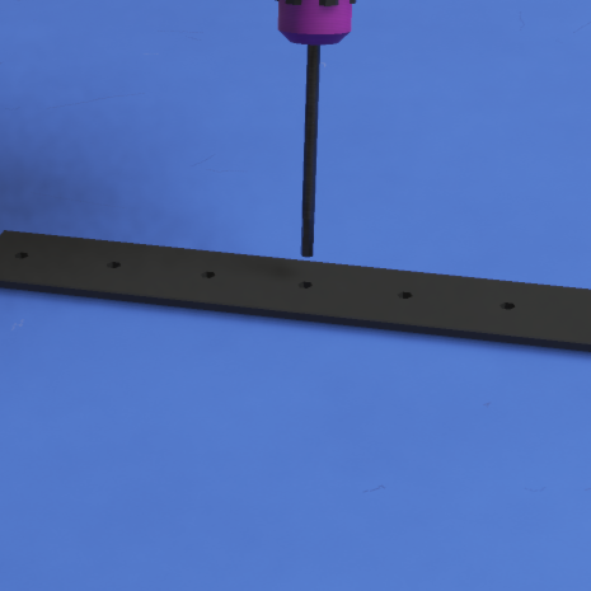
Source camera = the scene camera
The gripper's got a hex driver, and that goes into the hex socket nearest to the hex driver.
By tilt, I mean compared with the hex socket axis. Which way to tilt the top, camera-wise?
Toward the camera.

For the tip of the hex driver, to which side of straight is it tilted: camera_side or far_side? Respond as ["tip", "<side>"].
["tip", "camera_side"]

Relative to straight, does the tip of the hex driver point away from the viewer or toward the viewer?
toward

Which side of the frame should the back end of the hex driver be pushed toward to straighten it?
Left

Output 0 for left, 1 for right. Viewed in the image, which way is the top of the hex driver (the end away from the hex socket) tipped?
1

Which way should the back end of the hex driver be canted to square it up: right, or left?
It should be canted left.

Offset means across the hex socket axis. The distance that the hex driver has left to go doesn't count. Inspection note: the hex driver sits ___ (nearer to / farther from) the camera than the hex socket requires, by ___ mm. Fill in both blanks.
Farther from, 4 mm

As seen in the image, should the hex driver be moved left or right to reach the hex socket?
Left

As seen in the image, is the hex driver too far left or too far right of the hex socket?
Too far right

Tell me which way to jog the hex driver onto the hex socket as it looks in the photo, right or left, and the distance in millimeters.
Left, 1 millimeter
